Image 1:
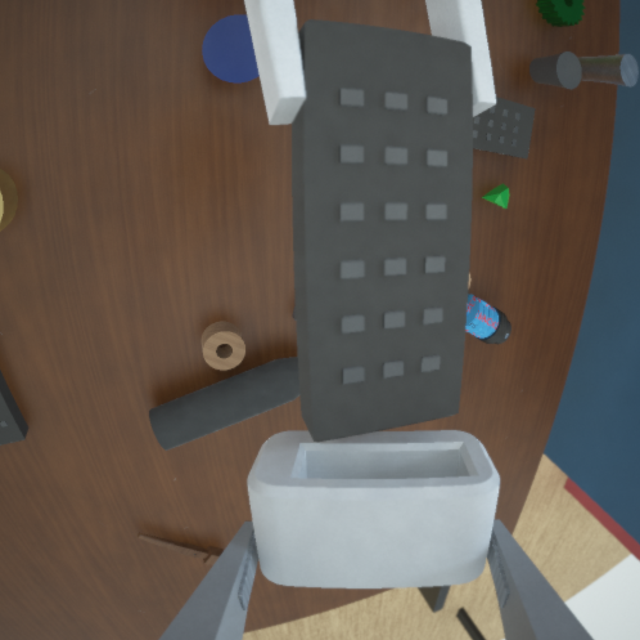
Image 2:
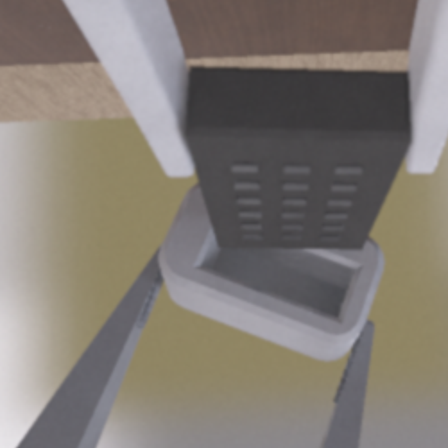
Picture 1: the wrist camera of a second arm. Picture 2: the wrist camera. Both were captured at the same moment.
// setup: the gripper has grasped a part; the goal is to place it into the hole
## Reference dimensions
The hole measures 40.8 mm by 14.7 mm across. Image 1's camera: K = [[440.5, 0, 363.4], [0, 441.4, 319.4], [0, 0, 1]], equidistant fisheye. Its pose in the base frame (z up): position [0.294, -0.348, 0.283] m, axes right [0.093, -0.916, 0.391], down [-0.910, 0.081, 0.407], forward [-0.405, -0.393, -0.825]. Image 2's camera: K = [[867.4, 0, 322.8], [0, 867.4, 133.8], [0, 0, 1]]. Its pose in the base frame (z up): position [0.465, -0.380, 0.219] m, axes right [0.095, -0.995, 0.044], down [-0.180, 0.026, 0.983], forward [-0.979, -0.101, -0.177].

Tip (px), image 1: [380, 419]
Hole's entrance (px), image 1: [384, 460]
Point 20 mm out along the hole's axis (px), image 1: [385, 384]
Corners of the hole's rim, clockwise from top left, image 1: [305, 445], [459, 444], [471, 472], [297, 474]
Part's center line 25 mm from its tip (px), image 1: [382, 328]
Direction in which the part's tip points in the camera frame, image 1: [0.00, 0.96, 0.28]
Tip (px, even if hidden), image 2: [290, 226]
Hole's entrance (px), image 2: [278, 265]
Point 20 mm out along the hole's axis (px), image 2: [281, 245]
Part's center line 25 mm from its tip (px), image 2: [292, 202]
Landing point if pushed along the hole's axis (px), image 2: [289, 233]
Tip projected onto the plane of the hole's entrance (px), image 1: [380, 441]

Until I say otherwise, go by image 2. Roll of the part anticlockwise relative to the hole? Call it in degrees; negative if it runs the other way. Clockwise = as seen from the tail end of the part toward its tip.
20

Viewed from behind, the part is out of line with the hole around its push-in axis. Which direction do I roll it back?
Clockwise

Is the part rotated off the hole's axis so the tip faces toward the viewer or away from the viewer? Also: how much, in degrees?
5° away

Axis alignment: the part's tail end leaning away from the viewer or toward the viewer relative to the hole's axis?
Toward

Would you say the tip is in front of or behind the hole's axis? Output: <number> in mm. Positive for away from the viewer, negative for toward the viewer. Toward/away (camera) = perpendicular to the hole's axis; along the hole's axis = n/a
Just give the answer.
10

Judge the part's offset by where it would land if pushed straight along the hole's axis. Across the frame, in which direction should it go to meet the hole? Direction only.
left

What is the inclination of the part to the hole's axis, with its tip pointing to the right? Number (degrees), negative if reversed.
1
